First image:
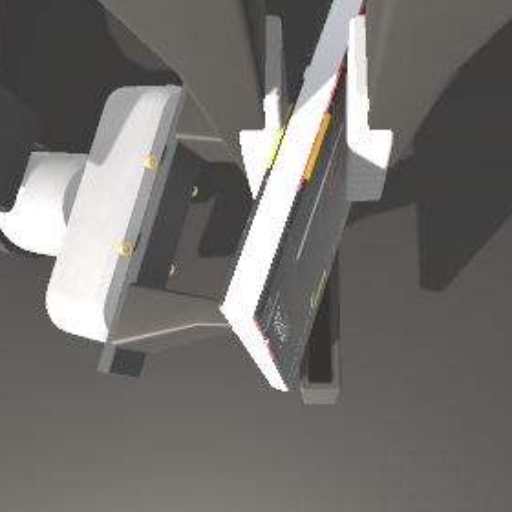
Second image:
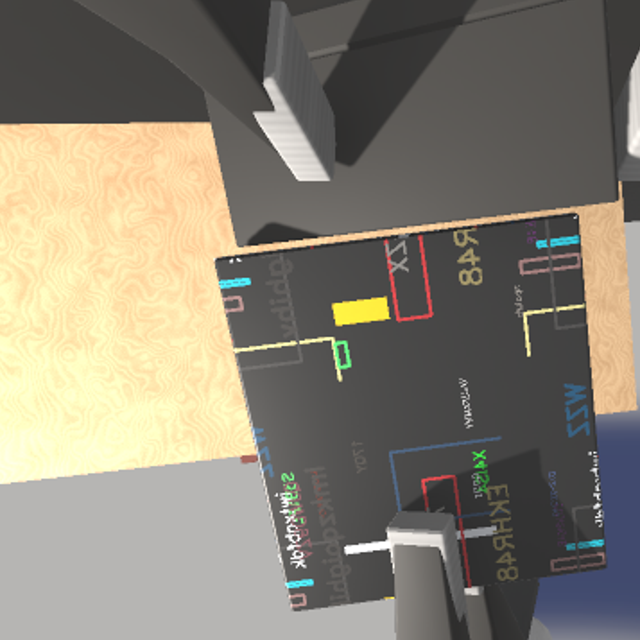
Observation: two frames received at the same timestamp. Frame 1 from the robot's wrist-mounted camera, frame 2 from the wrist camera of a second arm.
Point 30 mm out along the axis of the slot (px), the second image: (437, 368)
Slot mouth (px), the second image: (416, 225)
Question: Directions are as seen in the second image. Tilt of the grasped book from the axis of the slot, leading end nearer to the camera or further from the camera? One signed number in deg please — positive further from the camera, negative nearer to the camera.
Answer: 0
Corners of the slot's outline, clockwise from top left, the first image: (306, 149), (330, 149), (333, 383), (307, 383)
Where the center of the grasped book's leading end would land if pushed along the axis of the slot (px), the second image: (397, 228)
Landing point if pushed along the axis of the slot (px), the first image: (318, 273)
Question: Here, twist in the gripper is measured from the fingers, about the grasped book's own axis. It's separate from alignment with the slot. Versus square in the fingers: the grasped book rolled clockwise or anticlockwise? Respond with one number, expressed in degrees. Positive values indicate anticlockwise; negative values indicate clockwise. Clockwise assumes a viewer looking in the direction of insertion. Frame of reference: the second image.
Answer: -18
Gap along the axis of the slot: 1 mm
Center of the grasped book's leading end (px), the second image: (398, 234)
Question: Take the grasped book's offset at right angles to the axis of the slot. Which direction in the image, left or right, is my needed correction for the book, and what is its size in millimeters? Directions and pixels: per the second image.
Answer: Right, 4 mm
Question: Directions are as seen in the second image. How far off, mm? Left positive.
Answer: 4 mm
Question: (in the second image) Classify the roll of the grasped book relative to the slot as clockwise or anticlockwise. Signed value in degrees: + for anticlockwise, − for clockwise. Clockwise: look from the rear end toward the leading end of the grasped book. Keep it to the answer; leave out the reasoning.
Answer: -18
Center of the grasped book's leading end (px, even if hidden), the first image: (318, 272)
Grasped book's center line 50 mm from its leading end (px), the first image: (318, 188)
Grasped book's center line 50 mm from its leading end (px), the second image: (432, 461)
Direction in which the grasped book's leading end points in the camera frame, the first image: [-0.01, 0.21, 0.98]
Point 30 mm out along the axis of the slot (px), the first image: (319, 216)
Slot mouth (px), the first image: (319, 260)
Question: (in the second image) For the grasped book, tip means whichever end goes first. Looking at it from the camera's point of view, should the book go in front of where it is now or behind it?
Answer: front
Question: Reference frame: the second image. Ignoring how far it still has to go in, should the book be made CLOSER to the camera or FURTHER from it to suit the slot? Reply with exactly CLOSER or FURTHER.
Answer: CLOSER
